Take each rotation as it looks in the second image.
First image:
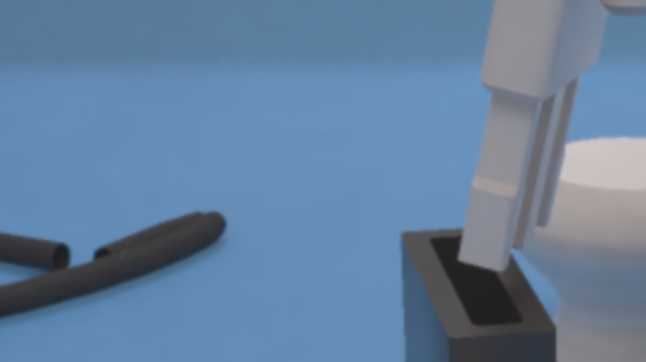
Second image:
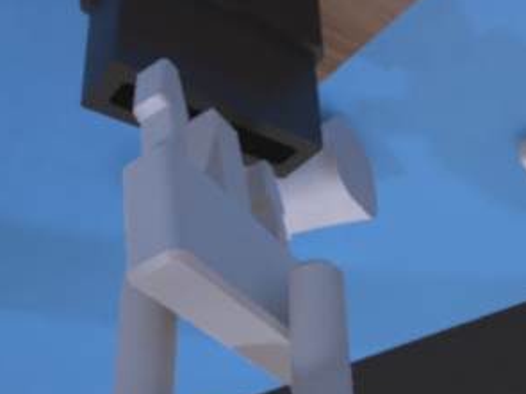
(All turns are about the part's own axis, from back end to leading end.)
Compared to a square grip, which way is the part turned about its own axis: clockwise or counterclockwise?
Counterclockwise
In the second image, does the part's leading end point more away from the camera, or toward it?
Away
